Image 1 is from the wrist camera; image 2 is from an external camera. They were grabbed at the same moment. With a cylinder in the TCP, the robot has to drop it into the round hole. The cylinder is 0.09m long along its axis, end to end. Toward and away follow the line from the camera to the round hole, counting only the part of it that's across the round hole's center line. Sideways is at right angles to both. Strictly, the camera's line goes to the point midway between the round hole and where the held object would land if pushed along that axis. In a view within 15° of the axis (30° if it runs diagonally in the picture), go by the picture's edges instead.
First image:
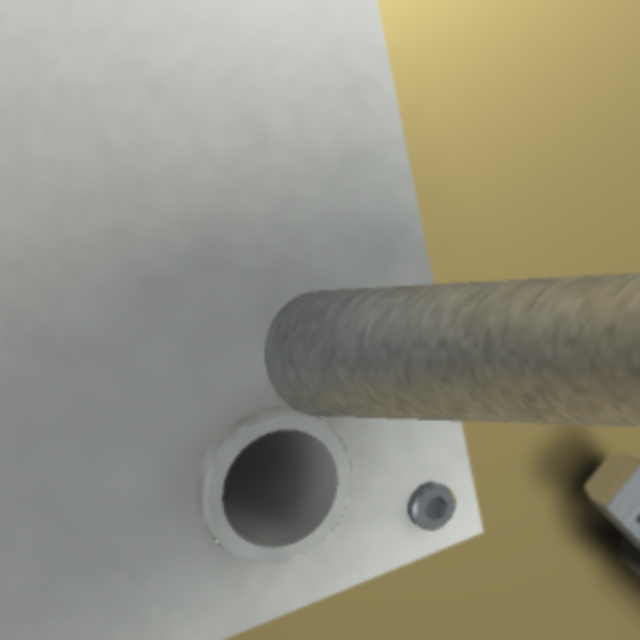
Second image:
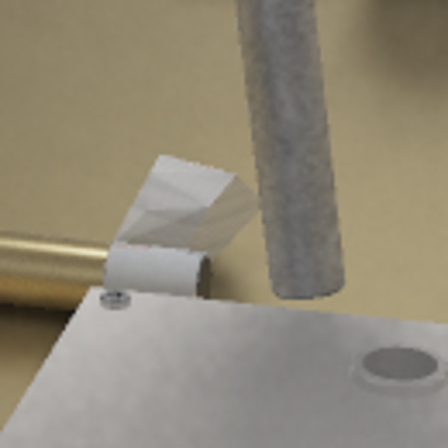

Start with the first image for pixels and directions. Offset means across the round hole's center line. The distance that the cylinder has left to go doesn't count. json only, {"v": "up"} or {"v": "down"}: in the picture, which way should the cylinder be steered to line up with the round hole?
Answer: {"v": "down"}

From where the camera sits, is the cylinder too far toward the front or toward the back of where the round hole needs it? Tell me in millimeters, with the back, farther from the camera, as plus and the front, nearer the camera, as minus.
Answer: -9.3 mm

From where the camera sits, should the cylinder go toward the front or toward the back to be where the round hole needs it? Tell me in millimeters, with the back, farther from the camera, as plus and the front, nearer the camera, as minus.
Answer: +9.3 mm

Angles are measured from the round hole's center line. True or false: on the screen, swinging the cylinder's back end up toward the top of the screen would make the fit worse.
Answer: True

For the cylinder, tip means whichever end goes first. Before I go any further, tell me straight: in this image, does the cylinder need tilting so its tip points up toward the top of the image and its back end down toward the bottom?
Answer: Yes

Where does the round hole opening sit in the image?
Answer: (281, 488)

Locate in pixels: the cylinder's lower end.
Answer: (317, 353)

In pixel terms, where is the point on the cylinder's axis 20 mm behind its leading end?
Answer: (434, 352)

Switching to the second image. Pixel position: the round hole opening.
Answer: (400, 363)

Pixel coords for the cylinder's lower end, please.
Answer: (309, 292)

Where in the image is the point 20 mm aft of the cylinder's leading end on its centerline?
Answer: (294, 164)

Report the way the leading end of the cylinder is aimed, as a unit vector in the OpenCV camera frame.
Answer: [0.10, 0.90, 0.43]

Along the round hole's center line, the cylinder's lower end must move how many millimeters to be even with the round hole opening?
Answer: 9.0 mm

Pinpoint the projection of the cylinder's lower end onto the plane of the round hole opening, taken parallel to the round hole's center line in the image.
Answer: (307, 344)

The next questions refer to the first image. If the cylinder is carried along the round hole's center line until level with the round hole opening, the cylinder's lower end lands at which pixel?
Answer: (279, 333)

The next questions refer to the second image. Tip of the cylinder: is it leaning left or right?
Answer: Right.

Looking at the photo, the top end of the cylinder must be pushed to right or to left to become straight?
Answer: right
